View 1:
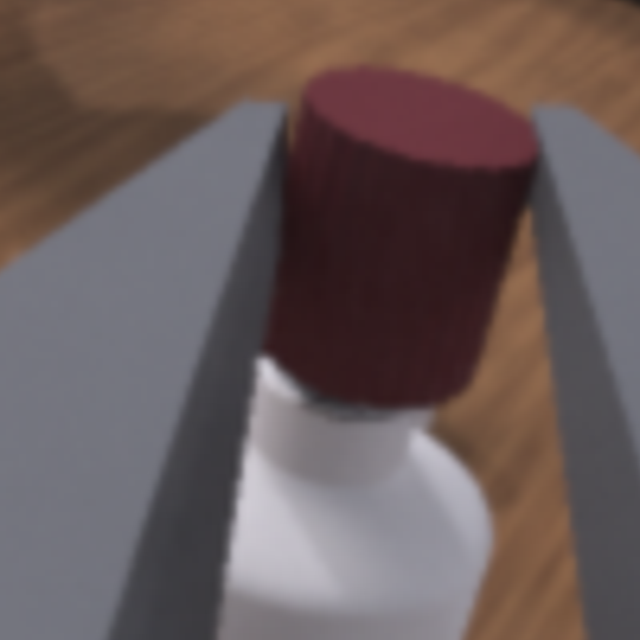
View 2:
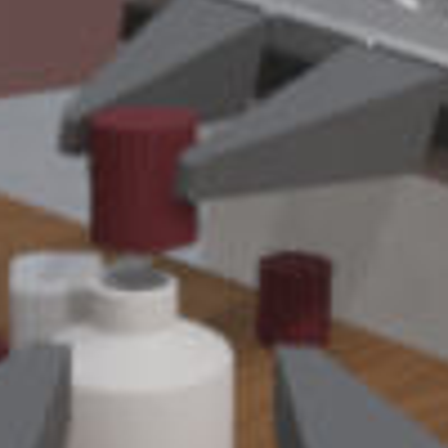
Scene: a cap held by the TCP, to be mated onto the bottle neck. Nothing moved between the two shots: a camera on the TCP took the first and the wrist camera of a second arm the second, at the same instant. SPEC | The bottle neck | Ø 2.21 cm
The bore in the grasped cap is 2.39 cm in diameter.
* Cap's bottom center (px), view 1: (364, 345)
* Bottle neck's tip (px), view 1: (342, 372)
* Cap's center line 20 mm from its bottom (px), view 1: (401, 201)
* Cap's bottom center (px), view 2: (144, 237)
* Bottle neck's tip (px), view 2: (133, 280)
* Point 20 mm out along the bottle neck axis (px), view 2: (132, 205)
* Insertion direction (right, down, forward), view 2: [-0.01, 0.94, 0.35]
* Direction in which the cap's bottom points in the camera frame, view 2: [-0.01, 0.94, 0.35]
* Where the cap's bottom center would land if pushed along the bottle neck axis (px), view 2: (145, 270)
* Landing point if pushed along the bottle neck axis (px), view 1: (348, 407)
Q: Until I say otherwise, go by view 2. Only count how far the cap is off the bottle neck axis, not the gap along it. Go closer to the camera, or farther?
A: Closer.
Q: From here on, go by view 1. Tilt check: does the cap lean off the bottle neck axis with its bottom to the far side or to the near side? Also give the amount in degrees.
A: 0°
